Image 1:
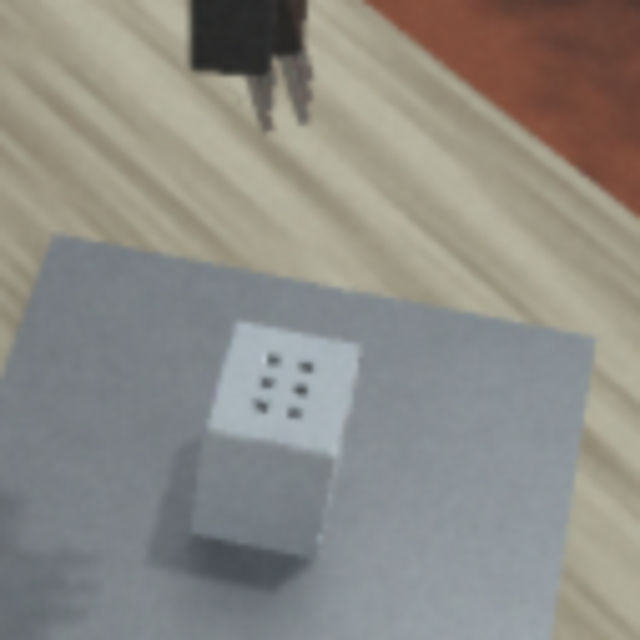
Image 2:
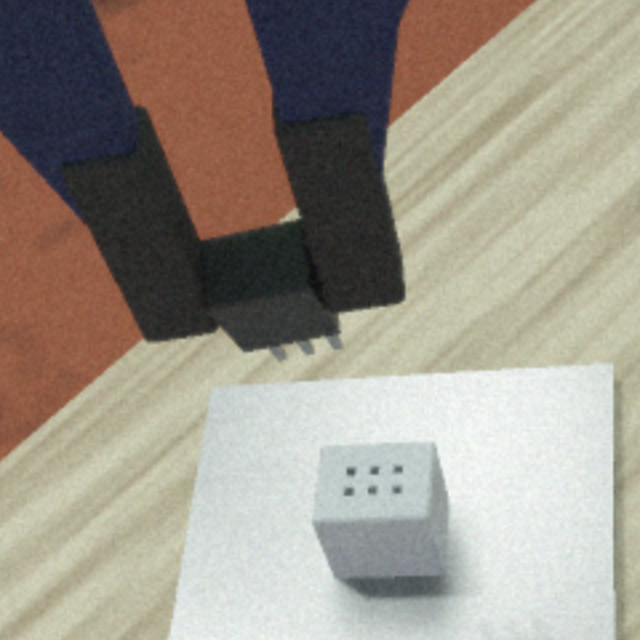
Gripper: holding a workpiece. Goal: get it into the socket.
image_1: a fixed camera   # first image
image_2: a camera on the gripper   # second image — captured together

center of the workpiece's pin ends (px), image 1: [288, 103]
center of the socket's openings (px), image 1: [284, 385]
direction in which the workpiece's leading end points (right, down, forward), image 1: [0.33, 0.70, 0.63]
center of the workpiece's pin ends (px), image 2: [308, 337]
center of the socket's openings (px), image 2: [373, 480]
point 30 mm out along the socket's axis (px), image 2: [329, 342]
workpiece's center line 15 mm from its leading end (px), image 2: [273, 290]
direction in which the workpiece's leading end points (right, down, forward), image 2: [0.21, 0.12, 0.97]
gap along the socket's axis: 36 mm
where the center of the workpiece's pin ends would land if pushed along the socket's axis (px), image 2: [364, 502]
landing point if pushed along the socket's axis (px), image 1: [250, 371]
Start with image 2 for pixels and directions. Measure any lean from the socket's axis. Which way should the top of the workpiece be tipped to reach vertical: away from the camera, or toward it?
away
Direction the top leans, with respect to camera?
Toward the camera.
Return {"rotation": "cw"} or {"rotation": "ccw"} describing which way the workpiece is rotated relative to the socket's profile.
{"rotation": "ccw"}
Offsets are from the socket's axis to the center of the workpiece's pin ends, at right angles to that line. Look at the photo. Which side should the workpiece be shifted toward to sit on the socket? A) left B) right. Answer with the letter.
B
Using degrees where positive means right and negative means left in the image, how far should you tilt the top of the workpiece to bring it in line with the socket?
7.4°
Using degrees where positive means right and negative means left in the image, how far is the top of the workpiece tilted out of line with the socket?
-7.4°
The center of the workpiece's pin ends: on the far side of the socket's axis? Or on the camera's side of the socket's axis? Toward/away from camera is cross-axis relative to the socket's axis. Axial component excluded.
camera's side
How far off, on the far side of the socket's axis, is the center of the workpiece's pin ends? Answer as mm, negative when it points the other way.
-3
